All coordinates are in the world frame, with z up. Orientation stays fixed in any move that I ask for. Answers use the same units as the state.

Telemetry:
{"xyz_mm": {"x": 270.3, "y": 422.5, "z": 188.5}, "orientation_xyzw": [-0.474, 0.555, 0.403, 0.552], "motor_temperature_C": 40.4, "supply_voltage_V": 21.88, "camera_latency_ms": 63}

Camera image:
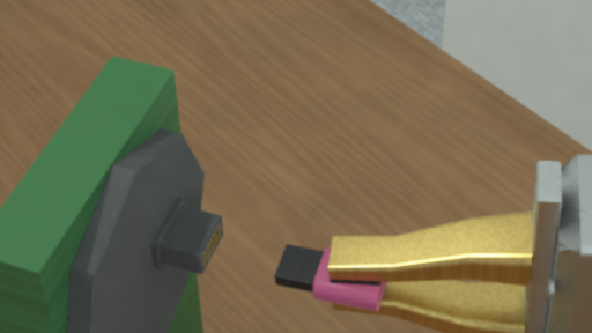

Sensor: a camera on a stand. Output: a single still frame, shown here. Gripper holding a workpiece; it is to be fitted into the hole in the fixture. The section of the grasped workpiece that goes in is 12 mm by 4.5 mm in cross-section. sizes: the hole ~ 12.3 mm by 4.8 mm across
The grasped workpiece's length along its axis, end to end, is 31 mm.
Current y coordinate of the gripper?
422.5
